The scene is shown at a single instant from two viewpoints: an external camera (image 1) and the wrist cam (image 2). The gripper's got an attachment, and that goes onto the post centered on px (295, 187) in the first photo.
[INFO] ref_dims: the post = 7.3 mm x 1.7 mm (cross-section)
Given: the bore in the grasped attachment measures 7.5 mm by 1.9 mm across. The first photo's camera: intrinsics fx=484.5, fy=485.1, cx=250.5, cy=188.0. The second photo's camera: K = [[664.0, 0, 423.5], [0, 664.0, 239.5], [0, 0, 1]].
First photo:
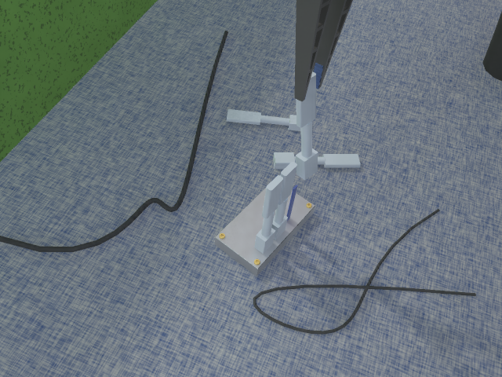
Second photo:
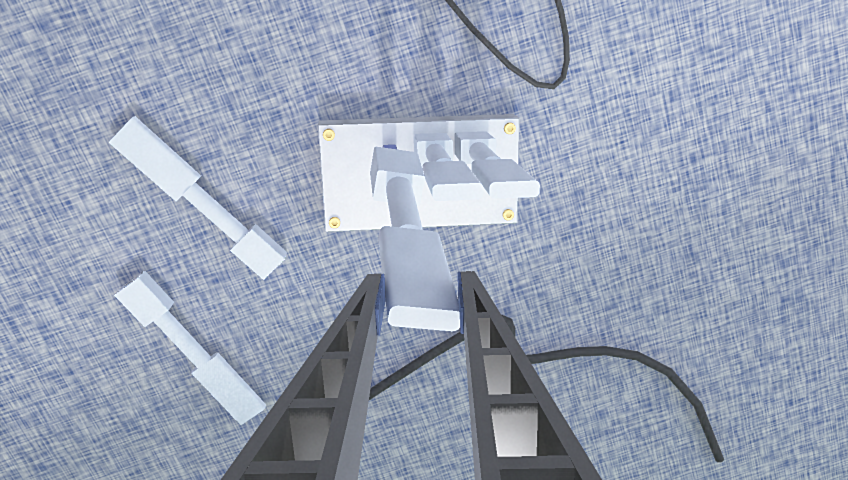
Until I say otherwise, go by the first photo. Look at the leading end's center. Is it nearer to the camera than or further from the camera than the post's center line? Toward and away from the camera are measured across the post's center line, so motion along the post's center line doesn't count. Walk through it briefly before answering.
Leading end at (307, 172), post at (295, 187)
Gap along the axis ≈ 28.8 mm
Pushed straight on, it lands at (302, 190)
Its miss has a component of 1.7 px nearer to the camera
Scale that way ≈ 0.77 px/mm
Offset = 1.7 / 0.77 = 2.2 mm
Final answer: nearer

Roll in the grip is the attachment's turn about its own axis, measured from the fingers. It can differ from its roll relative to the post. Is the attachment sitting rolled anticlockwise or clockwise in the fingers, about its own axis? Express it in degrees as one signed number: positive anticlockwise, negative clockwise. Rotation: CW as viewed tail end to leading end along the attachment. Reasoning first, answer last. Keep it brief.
Across its leading end, its midline runs from (300, 177) to (313, 167)
Square in the fingers, that would run from (302, 178) to (311, 167)
So it's rolled about 13° clockwise
Final answer: -13

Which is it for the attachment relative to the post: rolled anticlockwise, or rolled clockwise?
clockwise

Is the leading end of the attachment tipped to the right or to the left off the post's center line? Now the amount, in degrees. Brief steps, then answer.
Leading end at (307, 172)
50 mm back along its center line: (306, 133)
If it were straight, that would be at (316, 136)
The difference has a component of 10.3 px to the left
At about 1.13 px/mm, that's 10.3 / 1.13 = 9.1 mm
Its tail end leans asin(9.1 / 50) = 10° that way, so its leading end points to the right
Final answer: right, 10°

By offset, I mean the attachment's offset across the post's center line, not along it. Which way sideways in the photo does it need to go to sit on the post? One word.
left

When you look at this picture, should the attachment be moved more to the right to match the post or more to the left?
left

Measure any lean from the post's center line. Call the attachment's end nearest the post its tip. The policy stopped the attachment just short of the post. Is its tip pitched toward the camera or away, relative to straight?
Its tip is pitched toward the camera.
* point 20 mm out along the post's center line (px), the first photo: (298, 174)
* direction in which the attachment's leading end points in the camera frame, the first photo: [0.09, 0.68, 0.73]
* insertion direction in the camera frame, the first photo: [-0.07, 0.61, 0.79]
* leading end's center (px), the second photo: (393, 163)
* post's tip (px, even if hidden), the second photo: (394, 168)
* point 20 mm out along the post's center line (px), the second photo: (396, 178)
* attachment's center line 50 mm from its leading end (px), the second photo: (405, 218)
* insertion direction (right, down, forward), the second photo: [-0.09, -0.30, 0.95]
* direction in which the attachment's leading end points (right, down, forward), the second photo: [-0.12, -0.47, 0.87]
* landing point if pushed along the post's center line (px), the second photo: (391, 150)

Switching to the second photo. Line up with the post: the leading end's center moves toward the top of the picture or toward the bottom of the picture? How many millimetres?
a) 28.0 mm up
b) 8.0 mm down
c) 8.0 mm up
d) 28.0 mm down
b

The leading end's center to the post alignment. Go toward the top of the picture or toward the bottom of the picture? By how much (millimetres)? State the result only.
down, 8.0 mm

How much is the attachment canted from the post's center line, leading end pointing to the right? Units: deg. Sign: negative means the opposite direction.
-2

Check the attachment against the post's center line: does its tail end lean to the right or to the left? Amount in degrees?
right, 2°
